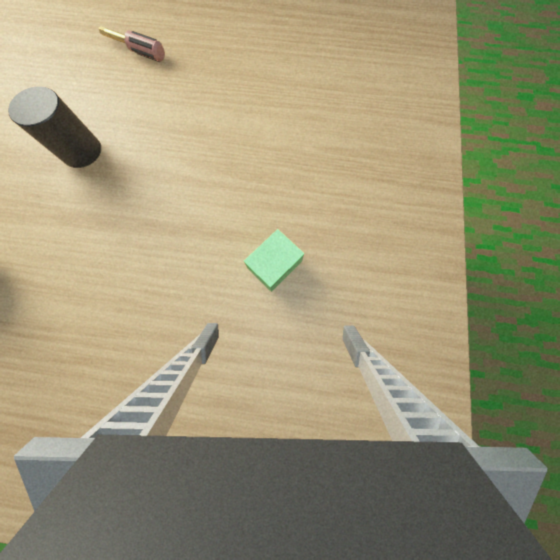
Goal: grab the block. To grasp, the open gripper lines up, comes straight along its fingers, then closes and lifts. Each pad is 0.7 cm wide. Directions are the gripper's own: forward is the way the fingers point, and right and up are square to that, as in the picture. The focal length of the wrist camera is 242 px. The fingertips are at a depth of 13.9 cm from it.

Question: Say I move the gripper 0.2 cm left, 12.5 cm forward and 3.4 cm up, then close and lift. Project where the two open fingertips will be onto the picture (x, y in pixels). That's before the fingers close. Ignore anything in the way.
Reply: (245, 242) and (314, 243)

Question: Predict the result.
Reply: It slips out of the fingers as they lift.
